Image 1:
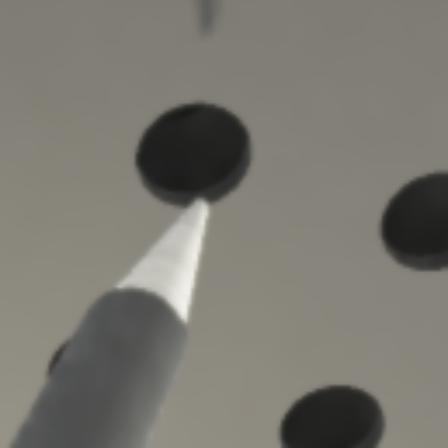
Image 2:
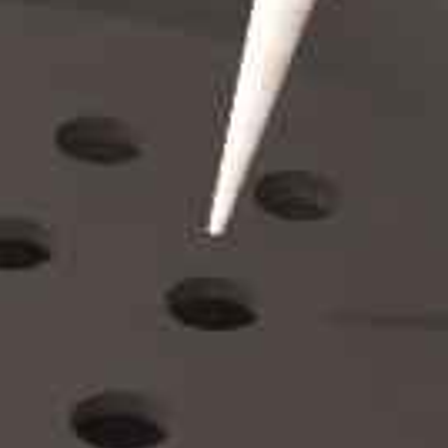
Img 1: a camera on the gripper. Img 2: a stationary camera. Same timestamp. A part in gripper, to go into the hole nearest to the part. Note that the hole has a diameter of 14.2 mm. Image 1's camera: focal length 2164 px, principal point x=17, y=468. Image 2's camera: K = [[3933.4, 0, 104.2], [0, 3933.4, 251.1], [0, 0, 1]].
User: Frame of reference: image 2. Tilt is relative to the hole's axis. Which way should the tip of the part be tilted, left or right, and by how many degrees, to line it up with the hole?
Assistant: Right, 12 degrees

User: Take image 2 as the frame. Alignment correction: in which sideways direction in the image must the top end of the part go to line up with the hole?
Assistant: Left

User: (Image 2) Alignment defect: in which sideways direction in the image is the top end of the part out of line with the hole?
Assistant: Right

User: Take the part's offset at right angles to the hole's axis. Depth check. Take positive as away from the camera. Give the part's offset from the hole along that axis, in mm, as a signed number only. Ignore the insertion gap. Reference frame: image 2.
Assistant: +1.0

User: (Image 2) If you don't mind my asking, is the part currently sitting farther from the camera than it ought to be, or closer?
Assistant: farther

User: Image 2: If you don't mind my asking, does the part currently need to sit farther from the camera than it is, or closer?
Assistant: closer

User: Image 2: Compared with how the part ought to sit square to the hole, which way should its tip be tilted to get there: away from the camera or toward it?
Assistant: Away from the camera

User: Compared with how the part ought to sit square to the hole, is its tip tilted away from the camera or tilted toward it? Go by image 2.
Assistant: Toward it
